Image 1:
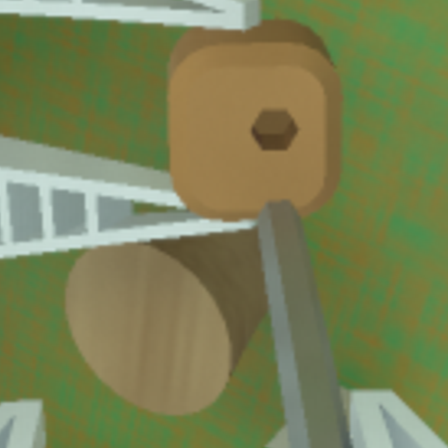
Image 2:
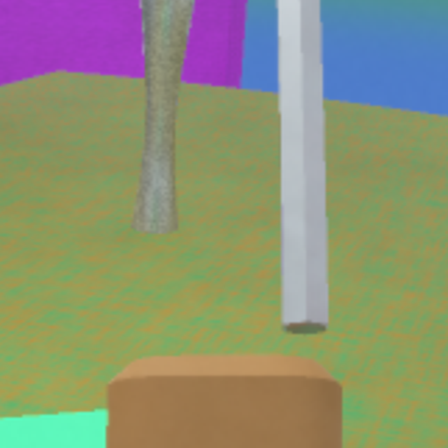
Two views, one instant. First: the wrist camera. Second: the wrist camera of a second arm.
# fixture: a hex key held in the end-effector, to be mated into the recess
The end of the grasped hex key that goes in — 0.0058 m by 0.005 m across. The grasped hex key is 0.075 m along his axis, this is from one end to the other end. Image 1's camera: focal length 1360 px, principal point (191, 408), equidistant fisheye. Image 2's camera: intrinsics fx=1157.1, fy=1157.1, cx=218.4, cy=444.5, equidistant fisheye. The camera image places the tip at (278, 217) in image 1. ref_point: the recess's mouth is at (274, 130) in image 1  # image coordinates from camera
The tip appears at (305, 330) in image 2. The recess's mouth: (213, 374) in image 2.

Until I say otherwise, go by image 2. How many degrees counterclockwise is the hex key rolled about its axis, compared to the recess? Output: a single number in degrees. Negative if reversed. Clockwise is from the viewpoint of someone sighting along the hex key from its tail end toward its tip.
0
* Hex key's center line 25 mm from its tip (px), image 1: (294, 299)
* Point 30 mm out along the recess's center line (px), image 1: (293, 214)
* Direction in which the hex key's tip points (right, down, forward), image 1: [-0.01, -0.49, 0.87]
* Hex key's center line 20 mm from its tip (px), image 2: (302, 161)
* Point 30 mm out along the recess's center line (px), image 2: (213, 121)
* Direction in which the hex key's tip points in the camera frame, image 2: [0.00, 0.99, -0.11]
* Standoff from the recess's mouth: 5.0 mm
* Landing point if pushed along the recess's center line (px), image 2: (305, 374)
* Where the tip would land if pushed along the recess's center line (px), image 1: (275, 203)

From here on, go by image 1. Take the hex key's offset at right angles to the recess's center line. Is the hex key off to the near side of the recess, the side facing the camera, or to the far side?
far
